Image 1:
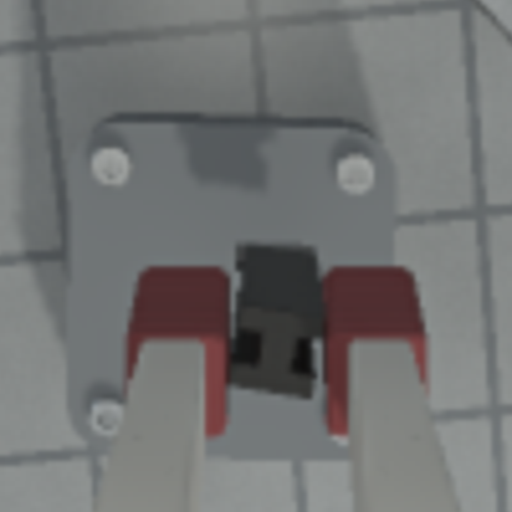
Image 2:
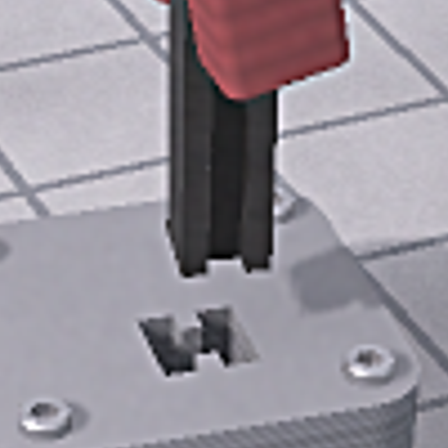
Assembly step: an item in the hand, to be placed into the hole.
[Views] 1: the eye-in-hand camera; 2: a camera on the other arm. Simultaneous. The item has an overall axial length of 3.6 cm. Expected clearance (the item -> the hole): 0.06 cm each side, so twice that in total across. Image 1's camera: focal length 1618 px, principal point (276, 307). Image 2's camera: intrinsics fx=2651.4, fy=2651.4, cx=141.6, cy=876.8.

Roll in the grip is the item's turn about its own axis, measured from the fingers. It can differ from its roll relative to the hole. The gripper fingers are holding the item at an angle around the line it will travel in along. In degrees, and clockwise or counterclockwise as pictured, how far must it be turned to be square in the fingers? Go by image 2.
9.6 degrees, counterclockwise
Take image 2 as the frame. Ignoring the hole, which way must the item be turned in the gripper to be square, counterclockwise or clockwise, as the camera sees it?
It must be turned counterclockwise in the gripper.
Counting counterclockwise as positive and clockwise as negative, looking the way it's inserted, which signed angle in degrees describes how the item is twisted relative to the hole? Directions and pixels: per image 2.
-7.7°
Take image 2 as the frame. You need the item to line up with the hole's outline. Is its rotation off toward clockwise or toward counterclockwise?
It's off toward clockwise.
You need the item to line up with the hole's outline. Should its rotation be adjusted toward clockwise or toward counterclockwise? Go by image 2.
It should be adjusted toward counterclockwise.
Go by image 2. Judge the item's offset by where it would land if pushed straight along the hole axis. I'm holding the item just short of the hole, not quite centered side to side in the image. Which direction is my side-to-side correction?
Leftward.
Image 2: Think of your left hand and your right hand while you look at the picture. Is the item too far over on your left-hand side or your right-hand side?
It's too far over on the right-hand side.
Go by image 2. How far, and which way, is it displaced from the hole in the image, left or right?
1.7 mm right
